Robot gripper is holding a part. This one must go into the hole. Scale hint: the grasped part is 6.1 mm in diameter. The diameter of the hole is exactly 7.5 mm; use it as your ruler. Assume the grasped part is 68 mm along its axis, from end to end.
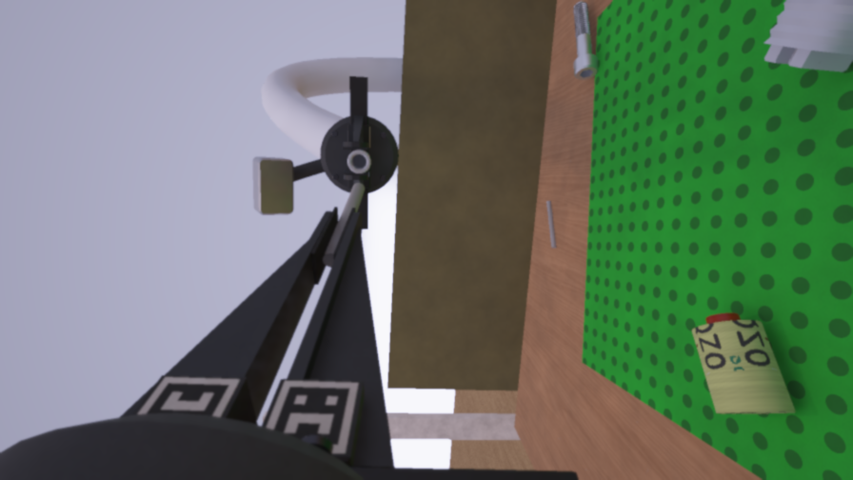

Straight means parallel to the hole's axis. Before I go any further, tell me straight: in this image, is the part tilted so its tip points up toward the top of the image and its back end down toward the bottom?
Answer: Yes
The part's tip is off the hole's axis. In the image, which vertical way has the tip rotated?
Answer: Up
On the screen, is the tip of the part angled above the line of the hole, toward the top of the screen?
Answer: Yes
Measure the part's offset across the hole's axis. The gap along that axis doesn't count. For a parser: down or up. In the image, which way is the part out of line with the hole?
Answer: down
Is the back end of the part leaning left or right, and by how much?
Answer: Left, 8°
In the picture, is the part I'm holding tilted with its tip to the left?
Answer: No
